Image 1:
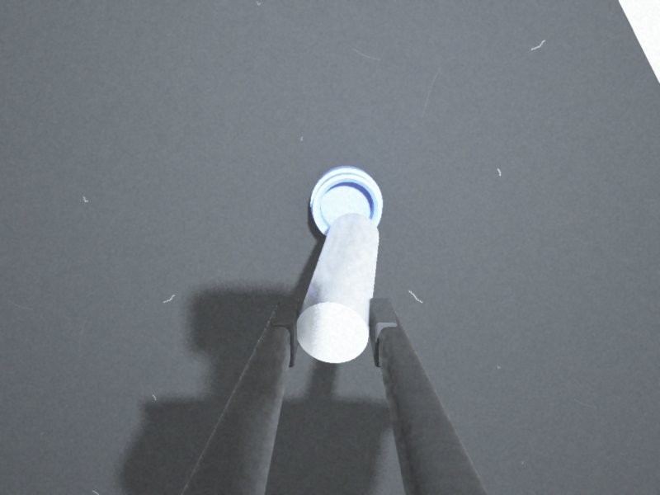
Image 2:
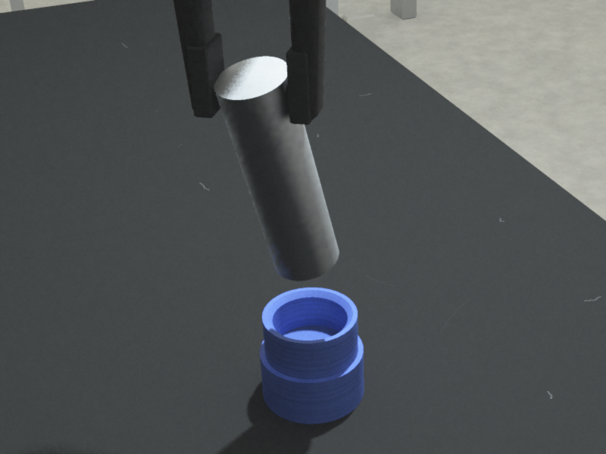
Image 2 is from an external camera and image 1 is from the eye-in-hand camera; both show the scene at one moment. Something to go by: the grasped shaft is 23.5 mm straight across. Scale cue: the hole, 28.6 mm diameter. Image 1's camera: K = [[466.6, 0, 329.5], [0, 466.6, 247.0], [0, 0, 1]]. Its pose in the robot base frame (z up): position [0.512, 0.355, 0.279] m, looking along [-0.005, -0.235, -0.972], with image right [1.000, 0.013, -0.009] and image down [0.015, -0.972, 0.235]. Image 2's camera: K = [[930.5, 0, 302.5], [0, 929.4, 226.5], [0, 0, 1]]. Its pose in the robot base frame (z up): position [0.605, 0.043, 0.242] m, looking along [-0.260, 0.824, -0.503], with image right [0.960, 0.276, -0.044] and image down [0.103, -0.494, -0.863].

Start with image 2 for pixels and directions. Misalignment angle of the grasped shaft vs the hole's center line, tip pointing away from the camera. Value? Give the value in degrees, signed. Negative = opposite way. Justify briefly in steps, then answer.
If it were straight, the grasped shaft would be seen about 58° from end-on
It's seen about 49° from end-on
Its back end leans 58 - 49 = 9° toward the camera, so its tip points away from the camera
Answer: 9
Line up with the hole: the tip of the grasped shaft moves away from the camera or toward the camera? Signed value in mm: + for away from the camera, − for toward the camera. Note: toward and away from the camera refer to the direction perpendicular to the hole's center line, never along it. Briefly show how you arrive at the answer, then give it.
Tip at (306,257), hole at (309,314)
Gap along the axis ≈ 30.4 mm
Pushed straight in, it lands at (309,327)
Its miss has a component of 12.8 px toward the camera
Scale that way ≈ 1.58 px/mm
Offset = 12.8 / 1.58 = 8.1 mm
Answer: 8.1
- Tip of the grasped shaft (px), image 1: (353,236)
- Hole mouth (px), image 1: (347,209)
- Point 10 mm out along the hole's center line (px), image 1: (347,212)
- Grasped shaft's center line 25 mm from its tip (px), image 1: (347,261)
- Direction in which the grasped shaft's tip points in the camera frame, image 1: [0.14, -0.43, 0.89]
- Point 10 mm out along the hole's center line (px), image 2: (308,292)
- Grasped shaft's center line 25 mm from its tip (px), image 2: (289,203)
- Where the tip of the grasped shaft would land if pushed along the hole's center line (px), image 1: (351,224)
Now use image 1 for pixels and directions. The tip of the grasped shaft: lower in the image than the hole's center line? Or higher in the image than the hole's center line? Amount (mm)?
7.8 mm lower
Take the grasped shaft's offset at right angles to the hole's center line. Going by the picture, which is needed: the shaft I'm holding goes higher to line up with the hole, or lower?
higher
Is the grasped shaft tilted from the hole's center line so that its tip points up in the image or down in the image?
Up
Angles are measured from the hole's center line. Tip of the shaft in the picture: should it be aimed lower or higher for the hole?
lower
